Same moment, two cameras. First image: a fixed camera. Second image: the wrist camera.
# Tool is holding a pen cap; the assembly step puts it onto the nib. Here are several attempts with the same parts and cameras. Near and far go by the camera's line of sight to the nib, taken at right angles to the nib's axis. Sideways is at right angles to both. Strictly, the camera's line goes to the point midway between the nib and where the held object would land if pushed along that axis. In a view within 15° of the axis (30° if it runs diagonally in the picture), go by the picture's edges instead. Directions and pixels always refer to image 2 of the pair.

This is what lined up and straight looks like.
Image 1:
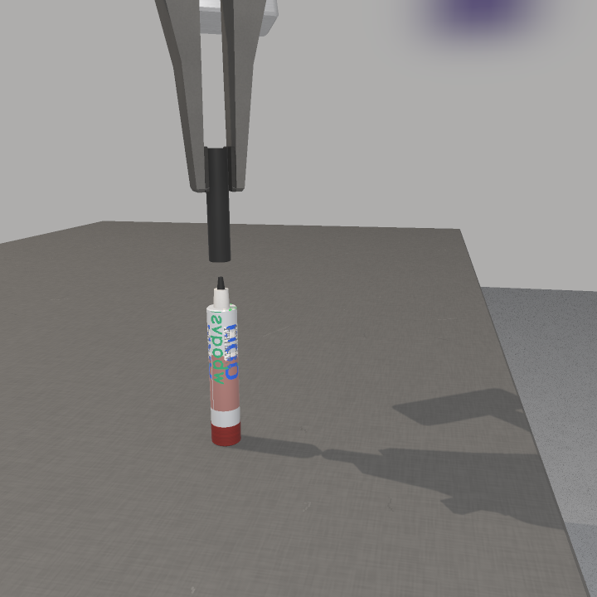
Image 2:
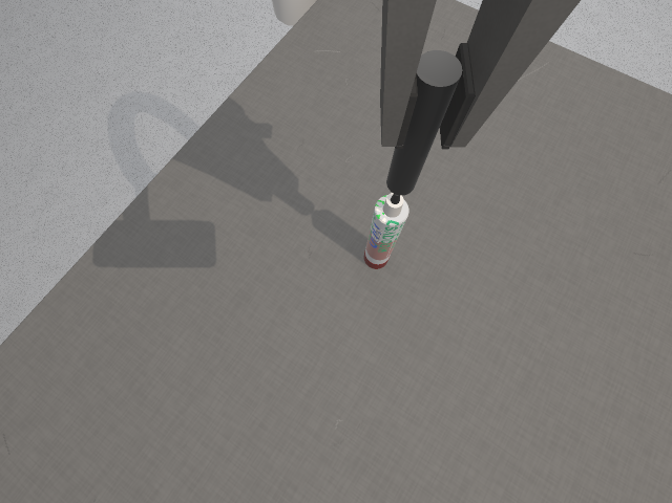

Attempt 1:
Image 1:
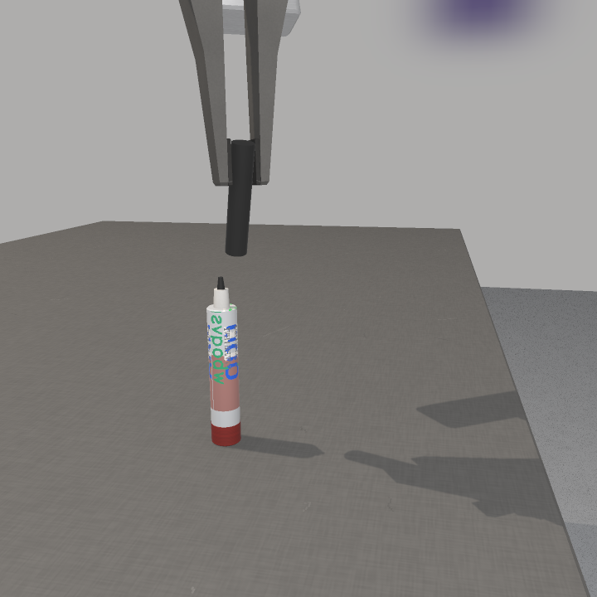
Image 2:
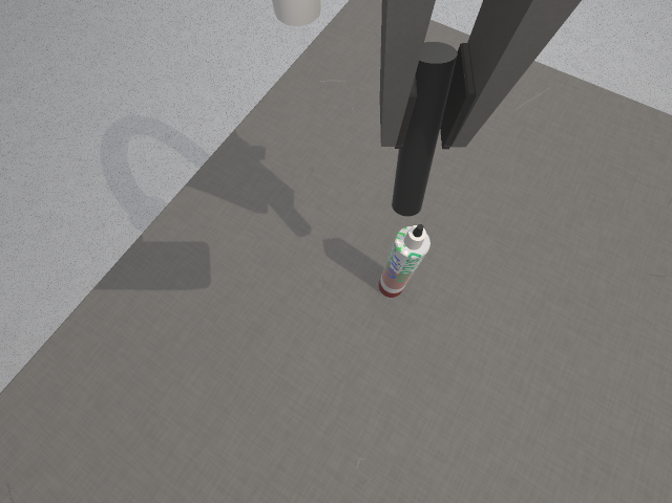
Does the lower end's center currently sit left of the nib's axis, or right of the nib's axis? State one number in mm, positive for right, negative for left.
-8.0
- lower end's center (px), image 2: (406, 205)
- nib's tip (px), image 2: (420, 226)

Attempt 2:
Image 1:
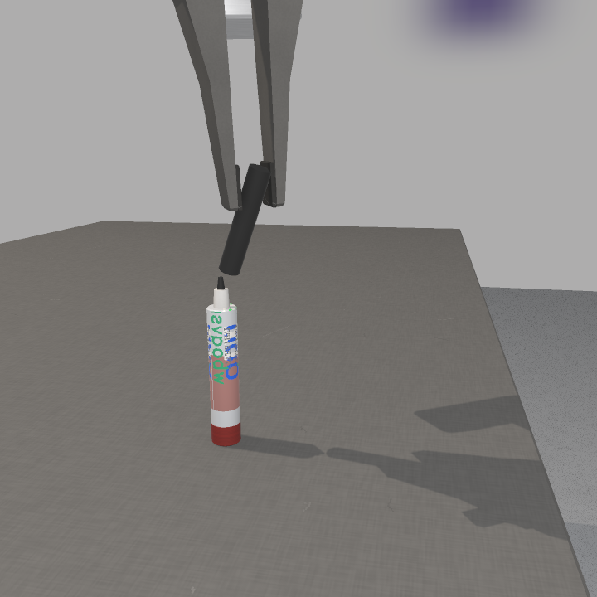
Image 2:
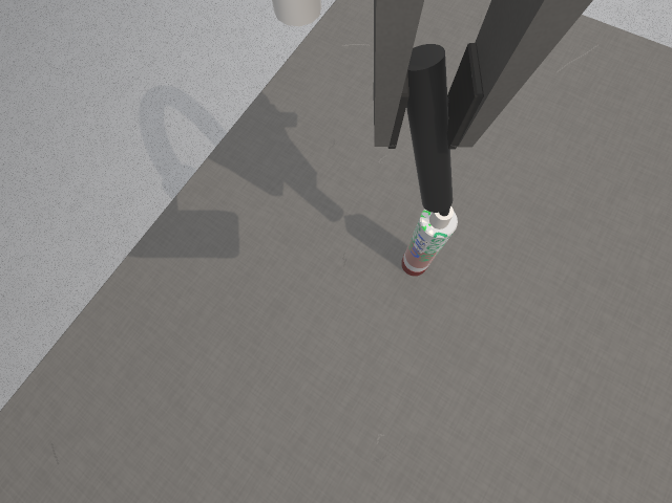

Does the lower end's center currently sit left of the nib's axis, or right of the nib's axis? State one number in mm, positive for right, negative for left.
-3.9
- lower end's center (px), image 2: (437, 201)
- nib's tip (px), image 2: (447, 205)

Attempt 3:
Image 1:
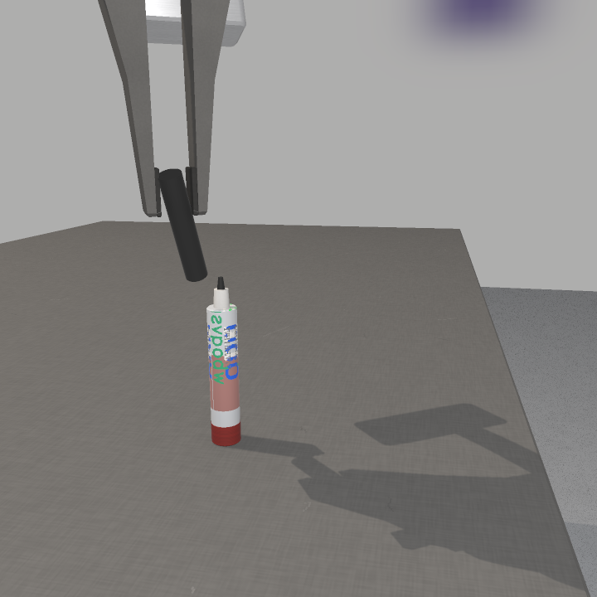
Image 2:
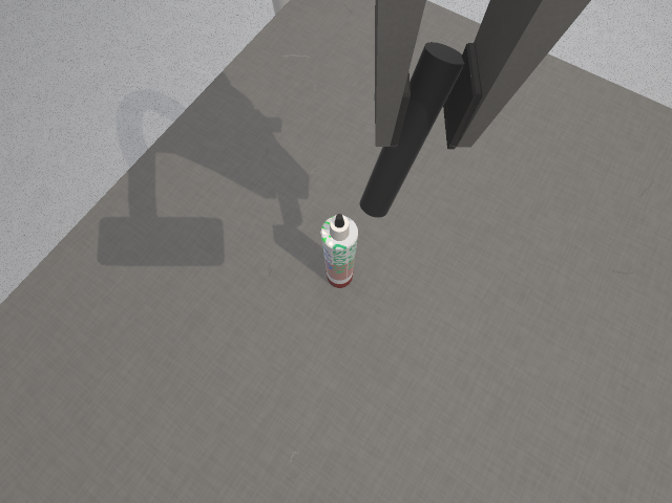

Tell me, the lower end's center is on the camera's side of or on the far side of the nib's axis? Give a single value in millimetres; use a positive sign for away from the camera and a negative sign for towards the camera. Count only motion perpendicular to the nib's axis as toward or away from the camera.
+4.2

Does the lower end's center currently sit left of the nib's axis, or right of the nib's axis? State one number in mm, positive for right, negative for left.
+12.1
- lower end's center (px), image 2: (373, 207)
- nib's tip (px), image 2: (339, 216)

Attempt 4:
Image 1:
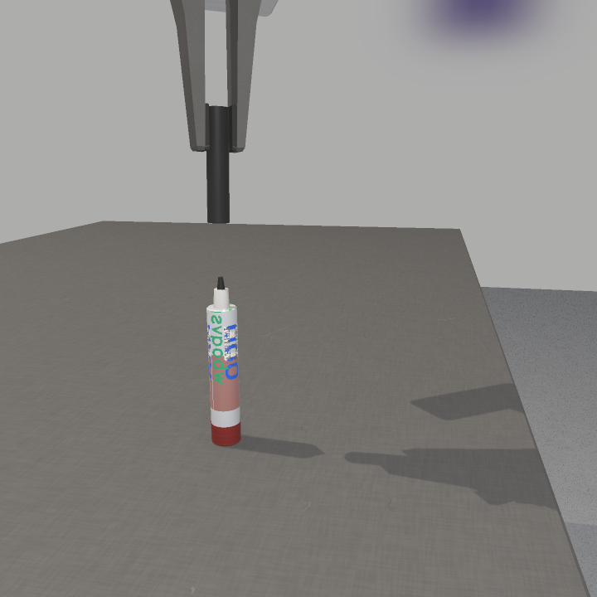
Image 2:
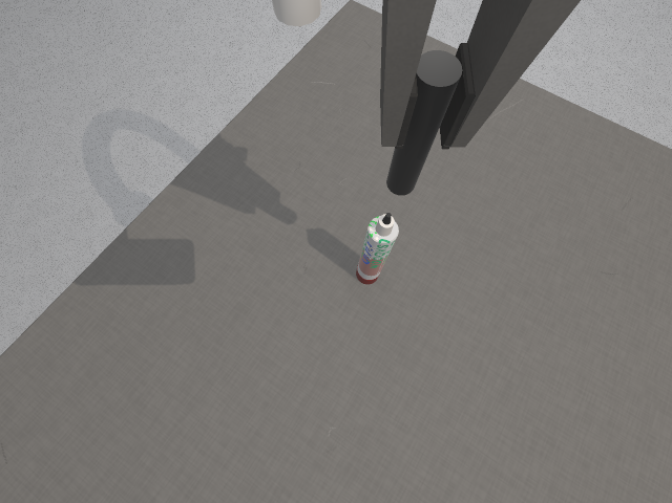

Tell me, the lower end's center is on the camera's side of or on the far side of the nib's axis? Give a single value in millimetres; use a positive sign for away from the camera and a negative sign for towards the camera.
-0.2

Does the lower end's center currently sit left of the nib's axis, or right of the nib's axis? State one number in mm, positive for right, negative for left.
+0.1
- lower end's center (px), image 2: (400, 183)
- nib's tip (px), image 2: (388, 214)
